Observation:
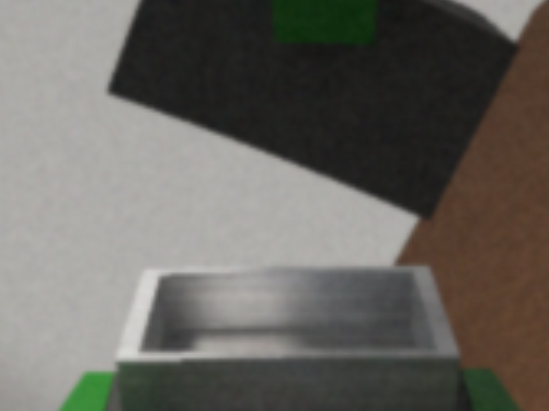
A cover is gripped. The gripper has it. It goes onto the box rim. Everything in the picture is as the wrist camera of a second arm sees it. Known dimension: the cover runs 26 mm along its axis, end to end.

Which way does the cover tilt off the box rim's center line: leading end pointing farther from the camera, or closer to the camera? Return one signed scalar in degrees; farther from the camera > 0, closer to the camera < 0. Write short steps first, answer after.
If it were straight, the cover would be seen about 76° from end-on
It's seen about 76° from end-on
Its rear end leans 76 - 76 = 0°
Final answer: 0
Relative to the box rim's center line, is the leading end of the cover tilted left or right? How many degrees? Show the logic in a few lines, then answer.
Leading end at (275, 126)
10 mm back along its center line: (302, 63)
If it were straight, that would be at (273, 57)
The difference has a component of 29.0 px right
At about 7.29 px/mm, that's 29.0 / 7.29 = 4.0 mm
Its rear end leans asin(4.0 / 10) = 24° that way, so its leading end points left
Final answer: left, 24°
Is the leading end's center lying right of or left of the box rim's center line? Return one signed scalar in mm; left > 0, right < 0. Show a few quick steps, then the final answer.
Leading end at (275, 126), box rim at (287, 307)
Gap along the axis ≈ 19.4 mm
Pushed straight on, it lands at (278, 251)
Its miss has a component of 8.2 px left
Scale that way ≈ 7.16 px/mm
Offset = 8.2 / 7.16 = 1.1 mm
Final answer: 1.1
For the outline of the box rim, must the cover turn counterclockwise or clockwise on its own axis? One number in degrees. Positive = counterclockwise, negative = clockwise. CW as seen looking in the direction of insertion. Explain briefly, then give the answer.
Across its leading end, its midline runs from (127, 70) to (418, 186)
Matched to the box rim, that would run from (126, 71) to (417, 184)
So it's rolled about 2° clockwise
Final answer: 2
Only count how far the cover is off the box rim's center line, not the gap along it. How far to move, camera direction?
20.2 mm toward the camera.
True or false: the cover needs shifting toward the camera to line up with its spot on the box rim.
True
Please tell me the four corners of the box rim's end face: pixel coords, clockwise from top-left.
(144, 270), (429, 266), (460, 357), (115, 360)
